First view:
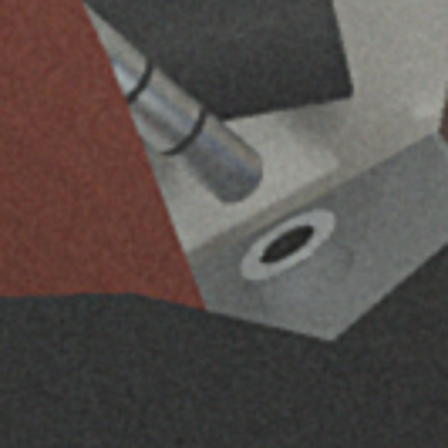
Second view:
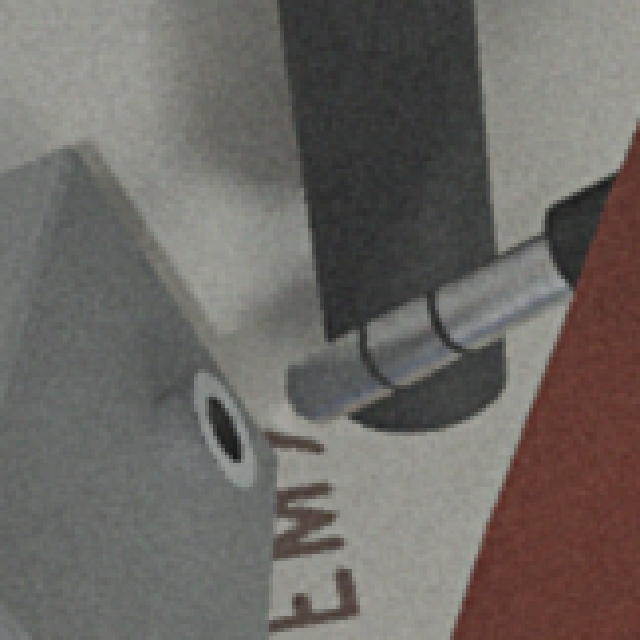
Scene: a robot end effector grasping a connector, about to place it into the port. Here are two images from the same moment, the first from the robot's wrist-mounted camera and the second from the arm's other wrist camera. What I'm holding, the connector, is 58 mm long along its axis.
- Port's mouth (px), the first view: (287, 244)
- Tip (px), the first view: (247, 183)
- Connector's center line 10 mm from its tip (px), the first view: (177, 124)
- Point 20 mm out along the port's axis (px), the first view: (177, 81)
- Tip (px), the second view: (302, 397)
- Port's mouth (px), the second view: (224, 429)
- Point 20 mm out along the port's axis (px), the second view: (433, 340)
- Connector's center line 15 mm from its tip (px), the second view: (436, 328)
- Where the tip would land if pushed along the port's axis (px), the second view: (224, 430)
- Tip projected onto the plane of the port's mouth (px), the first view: (287, 244)

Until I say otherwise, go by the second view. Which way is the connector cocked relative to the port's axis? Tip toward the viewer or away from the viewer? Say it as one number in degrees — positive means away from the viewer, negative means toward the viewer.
19

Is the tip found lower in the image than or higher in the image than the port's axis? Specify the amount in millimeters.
0.1 mm lower

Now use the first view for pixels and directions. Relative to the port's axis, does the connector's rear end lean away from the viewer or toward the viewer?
Toward

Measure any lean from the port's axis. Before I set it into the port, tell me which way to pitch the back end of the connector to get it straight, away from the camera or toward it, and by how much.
Away from the camera by 12°
